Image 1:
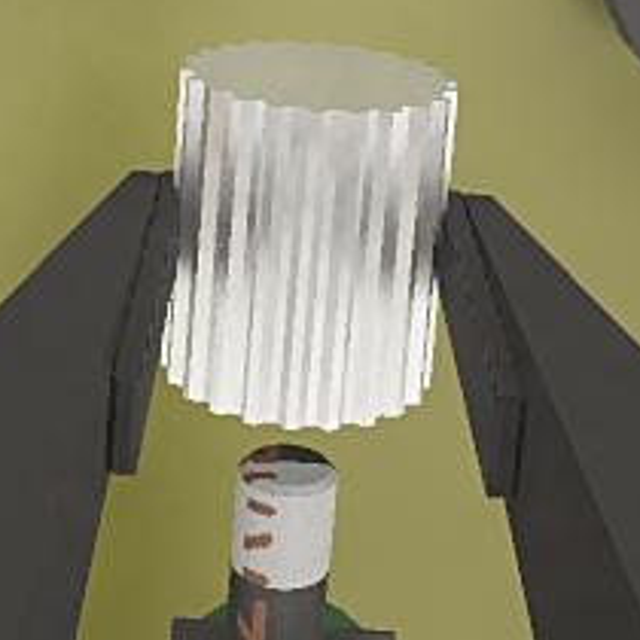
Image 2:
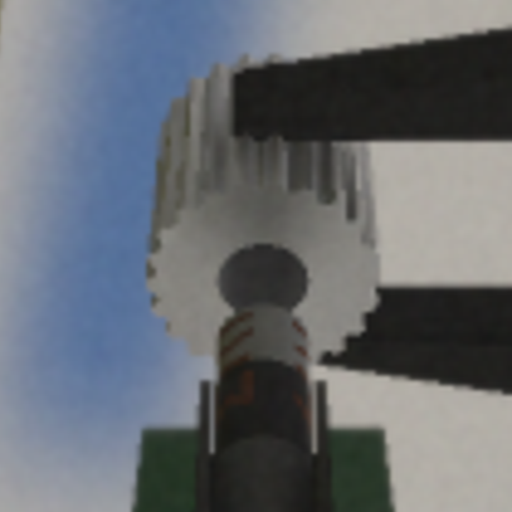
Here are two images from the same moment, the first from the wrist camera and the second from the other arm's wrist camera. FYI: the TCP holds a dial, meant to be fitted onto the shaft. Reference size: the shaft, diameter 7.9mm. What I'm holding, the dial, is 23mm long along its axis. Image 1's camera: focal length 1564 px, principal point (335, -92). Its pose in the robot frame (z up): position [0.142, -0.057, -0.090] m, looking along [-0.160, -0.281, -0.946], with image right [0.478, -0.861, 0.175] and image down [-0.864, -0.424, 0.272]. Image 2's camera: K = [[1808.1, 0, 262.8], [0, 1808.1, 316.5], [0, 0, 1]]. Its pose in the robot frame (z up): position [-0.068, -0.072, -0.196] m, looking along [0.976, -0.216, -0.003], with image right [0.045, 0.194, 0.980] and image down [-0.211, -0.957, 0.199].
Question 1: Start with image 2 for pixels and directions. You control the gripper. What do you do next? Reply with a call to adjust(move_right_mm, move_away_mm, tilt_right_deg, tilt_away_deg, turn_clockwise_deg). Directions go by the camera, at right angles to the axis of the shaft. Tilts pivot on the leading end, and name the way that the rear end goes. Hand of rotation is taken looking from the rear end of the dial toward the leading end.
adjust(0.0, 0.1, 0, 0, 0)
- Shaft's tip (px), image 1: (288, 464)
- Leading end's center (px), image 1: (295, 365)
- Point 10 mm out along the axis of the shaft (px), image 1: (299, 344)
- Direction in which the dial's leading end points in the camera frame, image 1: [-0.08, 0.99, 0.15]
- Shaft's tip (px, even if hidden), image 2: (263, 338)
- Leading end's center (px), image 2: (263, 282)
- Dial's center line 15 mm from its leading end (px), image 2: (263, 192)
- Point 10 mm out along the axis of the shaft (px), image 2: (263, 272)
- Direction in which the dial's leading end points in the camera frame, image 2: [0.00, 0.59, -0.81]
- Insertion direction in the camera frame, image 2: [0.00, 0.58, -0.81]
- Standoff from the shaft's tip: 8.2 mm
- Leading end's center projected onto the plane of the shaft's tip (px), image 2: (263, 336)
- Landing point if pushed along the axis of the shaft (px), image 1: (287, 464)
